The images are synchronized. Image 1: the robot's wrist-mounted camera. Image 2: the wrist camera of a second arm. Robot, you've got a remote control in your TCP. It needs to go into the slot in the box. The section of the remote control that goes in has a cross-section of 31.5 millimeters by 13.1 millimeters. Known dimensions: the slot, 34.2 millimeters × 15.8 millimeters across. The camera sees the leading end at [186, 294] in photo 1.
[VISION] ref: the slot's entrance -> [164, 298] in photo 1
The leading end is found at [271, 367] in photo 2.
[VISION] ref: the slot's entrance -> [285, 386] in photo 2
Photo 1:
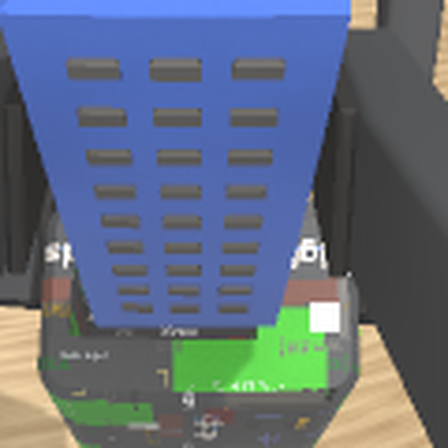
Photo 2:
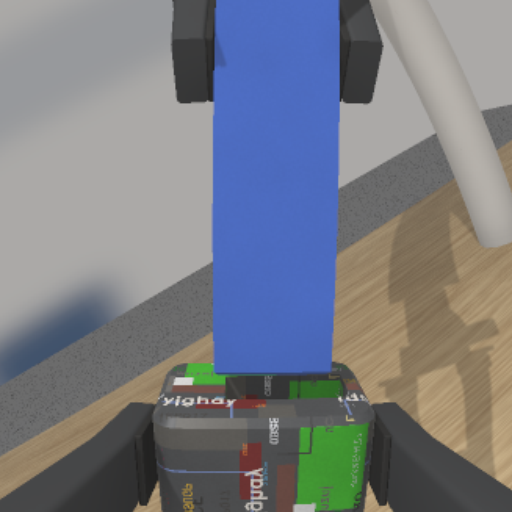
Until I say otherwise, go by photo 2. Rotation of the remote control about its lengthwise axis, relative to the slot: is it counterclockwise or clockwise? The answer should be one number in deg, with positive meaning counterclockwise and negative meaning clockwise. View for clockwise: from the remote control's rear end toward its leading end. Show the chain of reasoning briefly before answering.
Across its leading end, its midline runs from [219, 367] to [322, 366]
Matched to the slot, that would run from [219, 367] to [322, 366]
So it's rolled about 0°
=> 0

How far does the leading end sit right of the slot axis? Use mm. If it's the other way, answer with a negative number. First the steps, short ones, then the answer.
Leading end at [271, 367], slot at [285, 386]
Gap along the axis ≈ 5.7 mm
Pushed straight in, it lands at [271, 386]
Its miss has a component of 14.7 px left
Scale that way ≈ 3.53 px/mm
Offset = 14.7 / 3.53 = 4.2 mm
=> -4.2

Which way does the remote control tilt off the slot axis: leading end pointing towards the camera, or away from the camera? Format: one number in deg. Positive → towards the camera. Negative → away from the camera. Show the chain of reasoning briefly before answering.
If it were straight, the remote control would be seen about 67° from end-on
It's seen about 68° from end-on
Its rear end leans 68 - 67 = 1° away from the camera, so its leading end points towards the camera
=> 1
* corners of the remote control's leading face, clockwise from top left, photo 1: [106, 266], [267, 266], [268, 321], [104, 320]
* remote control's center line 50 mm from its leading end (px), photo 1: [183, 209]
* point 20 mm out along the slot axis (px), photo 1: [161, 269]
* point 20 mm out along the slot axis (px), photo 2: [287, 320]
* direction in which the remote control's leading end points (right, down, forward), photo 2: [-0.01, 0.99, 0.14]
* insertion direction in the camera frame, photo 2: [-0.01, 0.99, 0.16]
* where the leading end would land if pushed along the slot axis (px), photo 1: [186, 302]

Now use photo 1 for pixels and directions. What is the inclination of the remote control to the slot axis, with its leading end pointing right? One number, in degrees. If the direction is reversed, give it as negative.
0
